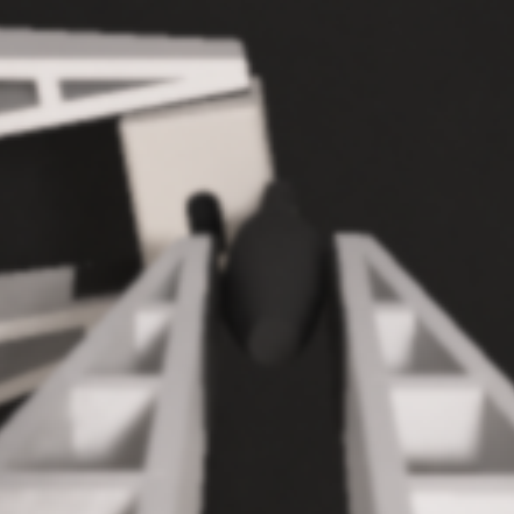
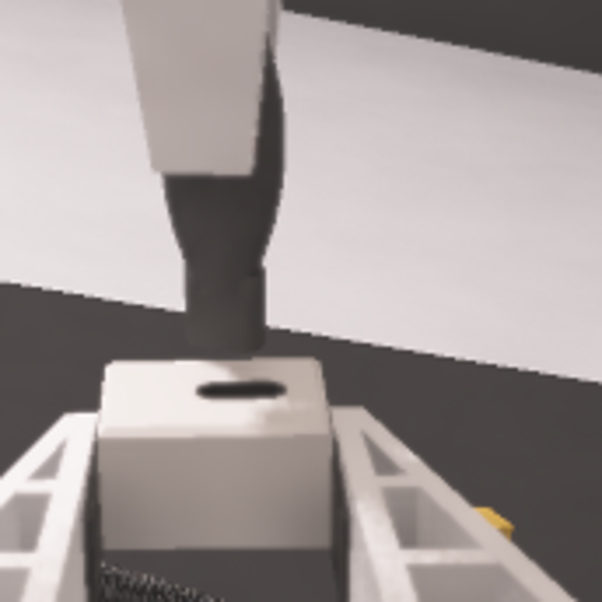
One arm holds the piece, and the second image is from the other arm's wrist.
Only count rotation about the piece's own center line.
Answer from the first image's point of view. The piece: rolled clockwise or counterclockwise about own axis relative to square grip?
clockwise
